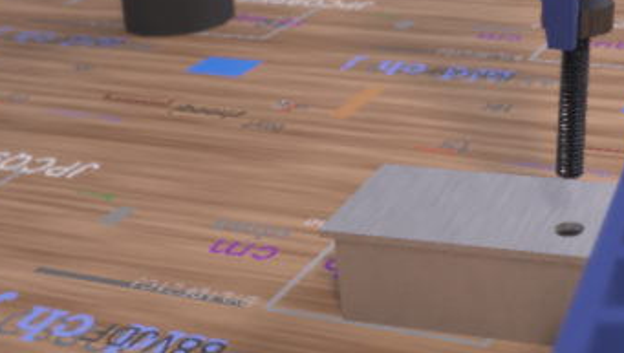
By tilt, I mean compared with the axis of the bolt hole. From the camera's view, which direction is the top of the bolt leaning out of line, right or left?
Right
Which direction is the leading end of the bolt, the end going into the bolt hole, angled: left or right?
left
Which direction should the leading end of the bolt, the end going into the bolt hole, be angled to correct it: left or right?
right
